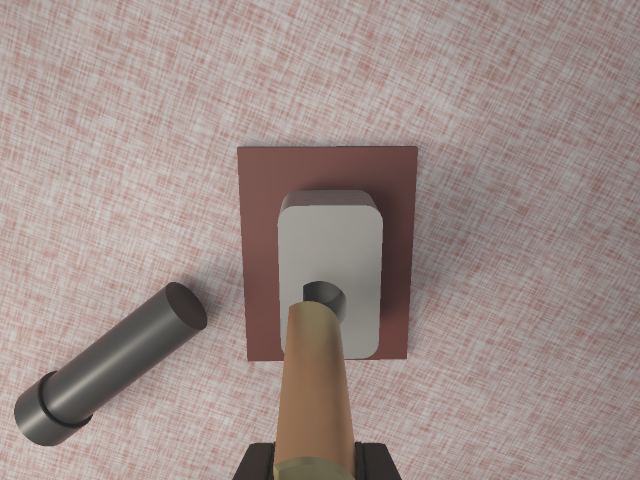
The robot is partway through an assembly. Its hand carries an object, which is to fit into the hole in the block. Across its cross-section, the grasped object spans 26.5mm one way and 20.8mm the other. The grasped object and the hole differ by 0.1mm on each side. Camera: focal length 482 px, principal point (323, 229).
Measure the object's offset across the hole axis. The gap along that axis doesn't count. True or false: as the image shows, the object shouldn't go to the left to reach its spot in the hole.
True

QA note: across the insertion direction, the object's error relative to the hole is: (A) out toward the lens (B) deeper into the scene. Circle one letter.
A
